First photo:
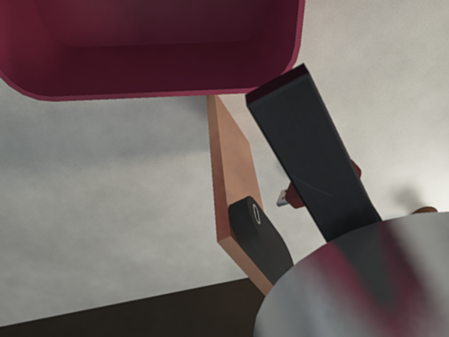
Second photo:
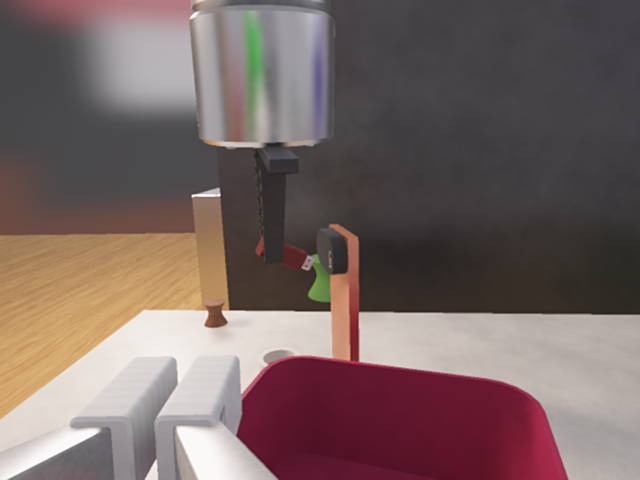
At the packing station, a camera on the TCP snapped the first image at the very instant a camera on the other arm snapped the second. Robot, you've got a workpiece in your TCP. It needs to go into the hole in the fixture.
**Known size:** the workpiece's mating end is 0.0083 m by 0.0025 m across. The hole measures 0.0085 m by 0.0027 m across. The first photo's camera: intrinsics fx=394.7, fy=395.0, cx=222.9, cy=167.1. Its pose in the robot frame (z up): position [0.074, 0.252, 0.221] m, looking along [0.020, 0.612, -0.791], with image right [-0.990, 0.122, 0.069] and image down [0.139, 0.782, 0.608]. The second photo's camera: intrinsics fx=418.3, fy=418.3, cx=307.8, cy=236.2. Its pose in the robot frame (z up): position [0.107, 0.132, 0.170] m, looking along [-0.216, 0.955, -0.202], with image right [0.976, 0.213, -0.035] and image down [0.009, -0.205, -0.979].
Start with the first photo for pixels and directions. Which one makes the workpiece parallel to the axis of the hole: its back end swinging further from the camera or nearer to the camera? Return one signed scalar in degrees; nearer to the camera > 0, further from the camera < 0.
-33
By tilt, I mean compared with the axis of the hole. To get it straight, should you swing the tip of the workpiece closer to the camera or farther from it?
closer
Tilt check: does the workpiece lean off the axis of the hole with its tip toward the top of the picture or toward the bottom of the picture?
Up
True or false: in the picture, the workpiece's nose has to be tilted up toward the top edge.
False
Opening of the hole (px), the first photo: (256, 213)
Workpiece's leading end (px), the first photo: (280, 198)
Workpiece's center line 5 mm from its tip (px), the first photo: (289, 195)
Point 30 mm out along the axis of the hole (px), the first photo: (325, 182)
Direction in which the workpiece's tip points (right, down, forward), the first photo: [-0.60, 0.29, 0.74]
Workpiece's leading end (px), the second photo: (311, 263)
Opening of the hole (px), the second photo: (330, 259)
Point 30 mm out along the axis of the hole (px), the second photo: (279, 263)
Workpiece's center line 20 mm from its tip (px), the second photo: (283, 253)
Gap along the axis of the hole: 11.4 mm
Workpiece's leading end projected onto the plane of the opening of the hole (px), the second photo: (330, 262)
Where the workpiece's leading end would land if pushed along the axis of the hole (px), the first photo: (255, 210)
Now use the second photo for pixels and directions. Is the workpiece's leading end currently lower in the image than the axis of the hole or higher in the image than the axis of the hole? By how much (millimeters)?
1.6 mm lower
